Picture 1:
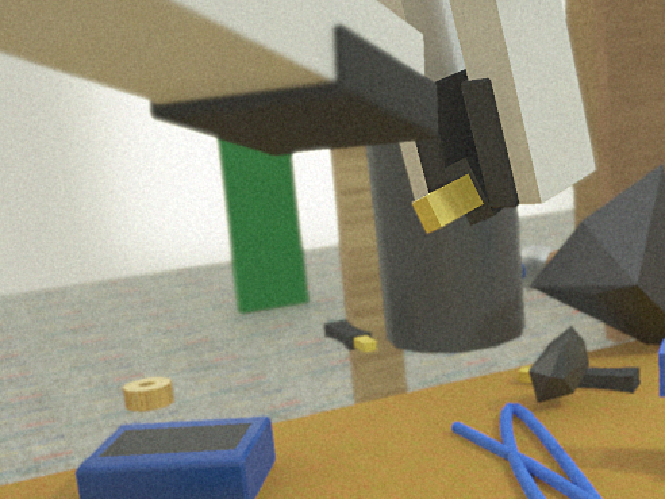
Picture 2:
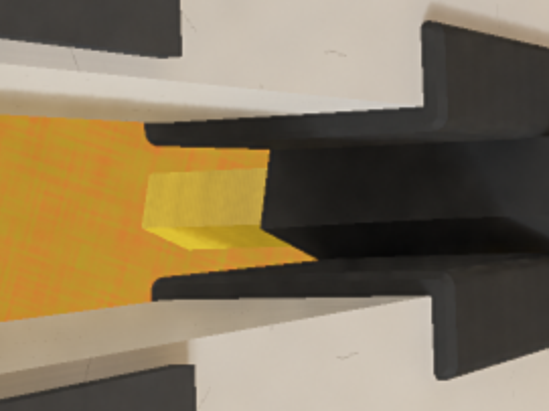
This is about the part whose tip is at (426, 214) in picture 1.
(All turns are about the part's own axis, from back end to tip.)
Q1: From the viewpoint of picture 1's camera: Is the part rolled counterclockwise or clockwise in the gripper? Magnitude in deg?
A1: 18 deg counterclockwise

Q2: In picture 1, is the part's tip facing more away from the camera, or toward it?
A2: toward

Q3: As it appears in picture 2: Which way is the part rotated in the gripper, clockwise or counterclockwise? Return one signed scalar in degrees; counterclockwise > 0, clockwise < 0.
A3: -18

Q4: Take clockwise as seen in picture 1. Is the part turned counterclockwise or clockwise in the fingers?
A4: counterclockwise
